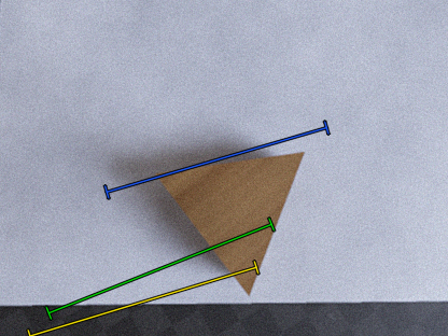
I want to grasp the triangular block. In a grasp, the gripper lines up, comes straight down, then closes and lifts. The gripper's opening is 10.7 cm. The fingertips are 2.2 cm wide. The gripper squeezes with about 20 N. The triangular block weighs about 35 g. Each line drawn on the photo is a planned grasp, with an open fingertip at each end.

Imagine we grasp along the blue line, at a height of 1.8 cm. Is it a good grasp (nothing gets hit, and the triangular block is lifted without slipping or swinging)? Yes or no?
Yes
